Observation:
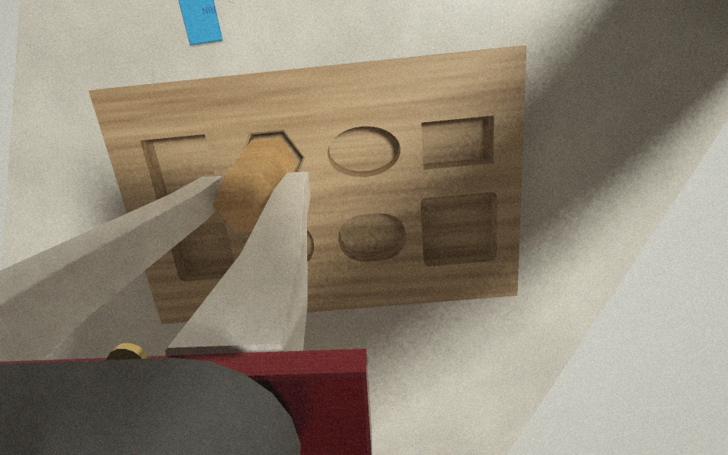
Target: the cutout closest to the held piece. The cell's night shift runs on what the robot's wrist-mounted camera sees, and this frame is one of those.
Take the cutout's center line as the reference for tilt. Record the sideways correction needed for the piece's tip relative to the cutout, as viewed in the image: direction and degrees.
Right, 2°
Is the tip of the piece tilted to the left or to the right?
The tip is tilted to the left.
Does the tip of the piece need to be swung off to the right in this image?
Yes.
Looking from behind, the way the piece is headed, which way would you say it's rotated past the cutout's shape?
Clockwise.
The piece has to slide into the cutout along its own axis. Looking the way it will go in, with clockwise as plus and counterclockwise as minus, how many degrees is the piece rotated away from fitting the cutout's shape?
+2°
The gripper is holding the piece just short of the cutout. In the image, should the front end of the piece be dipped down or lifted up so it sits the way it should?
down
